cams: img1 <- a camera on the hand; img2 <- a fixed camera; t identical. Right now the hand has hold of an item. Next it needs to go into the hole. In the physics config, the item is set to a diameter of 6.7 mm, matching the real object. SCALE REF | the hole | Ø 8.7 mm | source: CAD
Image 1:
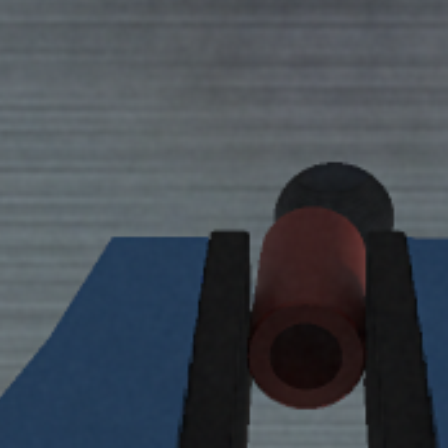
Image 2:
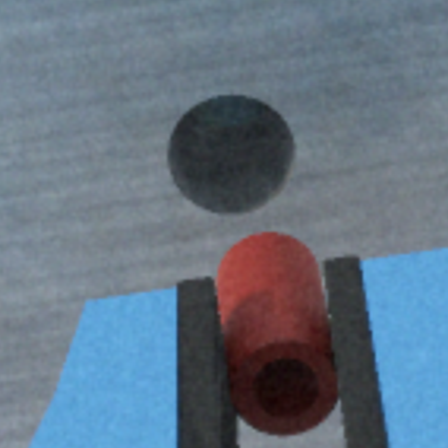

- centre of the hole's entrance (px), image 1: [334, 218]
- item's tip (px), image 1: [313, 256]
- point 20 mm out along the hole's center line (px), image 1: [338, 341]
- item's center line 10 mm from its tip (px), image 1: [308, 319]
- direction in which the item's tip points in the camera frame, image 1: [0.04, -0.34, 0.94]
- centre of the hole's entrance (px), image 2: [231, 155]
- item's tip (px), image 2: [268, 279]
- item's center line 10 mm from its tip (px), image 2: [279, 349]
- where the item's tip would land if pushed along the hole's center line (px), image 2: [261, 195]
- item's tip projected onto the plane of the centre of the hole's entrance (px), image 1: [312, 177]
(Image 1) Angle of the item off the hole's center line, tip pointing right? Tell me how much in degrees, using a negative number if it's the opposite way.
+2
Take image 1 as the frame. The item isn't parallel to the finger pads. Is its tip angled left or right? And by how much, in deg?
2° right
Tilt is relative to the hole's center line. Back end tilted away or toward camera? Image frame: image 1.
toward
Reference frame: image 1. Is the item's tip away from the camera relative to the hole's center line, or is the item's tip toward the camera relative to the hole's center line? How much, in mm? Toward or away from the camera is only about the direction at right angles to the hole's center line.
3.2 mm toward
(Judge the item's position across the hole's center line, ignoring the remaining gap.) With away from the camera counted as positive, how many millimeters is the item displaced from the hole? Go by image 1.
-3.2 mm
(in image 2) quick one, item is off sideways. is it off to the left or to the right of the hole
to the right
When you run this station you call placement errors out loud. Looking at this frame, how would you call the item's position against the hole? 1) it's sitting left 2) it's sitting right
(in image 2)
2
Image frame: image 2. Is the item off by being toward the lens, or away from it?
Away from the lens, 3.0 mm.
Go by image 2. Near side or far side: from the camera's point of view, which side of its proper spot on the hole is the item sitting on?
Far side
